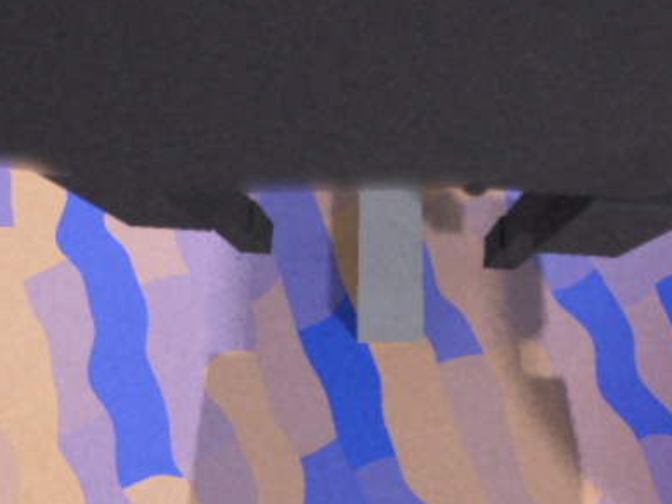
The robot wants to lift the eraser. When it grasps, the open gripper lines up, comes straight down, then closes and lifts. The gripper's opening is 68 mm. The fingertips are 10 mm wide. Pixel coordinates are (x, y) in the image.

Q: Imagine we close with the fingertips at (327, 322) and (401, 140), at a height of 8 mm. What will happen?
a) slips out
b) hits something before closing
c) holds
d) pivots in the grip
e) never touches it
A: a
